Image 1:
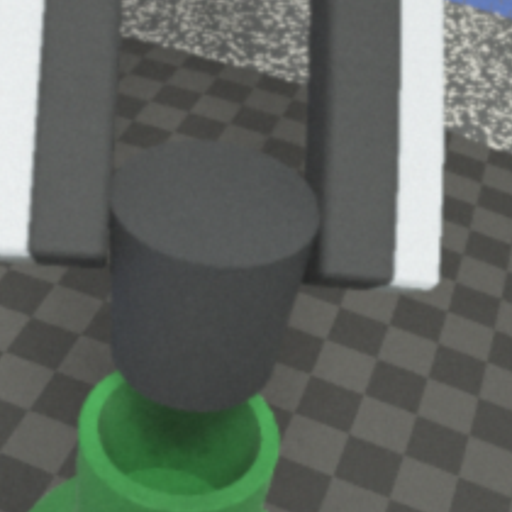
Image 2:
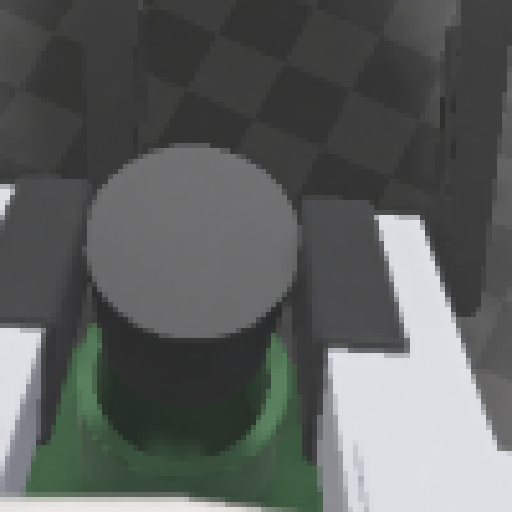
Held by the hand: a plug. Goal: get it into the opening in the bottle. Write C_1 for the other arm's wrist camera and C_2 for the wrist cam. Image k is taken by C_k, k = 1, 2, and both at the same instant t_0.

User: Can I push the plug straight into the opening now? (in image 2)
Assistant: Yes. It's lined up and straight, so slide it straight in.
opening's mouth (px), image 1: (180, 428)
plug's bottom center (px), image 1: (193, 349)
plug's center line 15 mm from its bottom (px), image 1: (207, 256)
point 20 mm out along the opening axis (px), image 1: (197, 322)
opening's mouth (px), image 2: (182, 376)
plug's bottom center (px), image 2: (186, 326)
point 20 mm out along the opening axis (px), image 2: (187, 312)
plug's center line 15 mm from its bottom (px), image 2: (190, 272)
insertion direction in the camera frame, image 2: [-0.07, 0.44, 0.90]
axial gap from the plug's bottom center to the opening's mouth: 16 mm
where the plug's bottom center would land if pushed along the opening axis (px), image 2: (182, 374)
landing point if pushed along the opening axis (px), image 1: (180, 429)

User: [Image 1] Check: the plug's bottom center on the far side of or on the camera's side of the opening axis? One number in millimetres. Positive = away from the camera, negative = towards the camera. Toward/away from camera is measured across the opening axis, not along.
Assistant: 0
